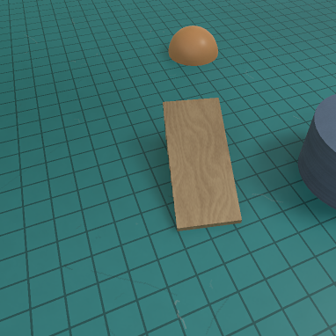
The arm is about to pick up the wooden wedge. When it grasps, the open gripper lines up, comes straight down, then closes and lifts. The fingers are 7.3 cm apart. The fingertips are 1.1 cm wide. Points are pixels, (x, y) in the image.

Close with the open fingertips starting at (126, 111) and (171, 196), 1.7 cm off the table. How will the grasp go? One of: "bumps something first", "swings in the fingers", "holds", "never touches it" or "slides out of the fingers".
never touches it
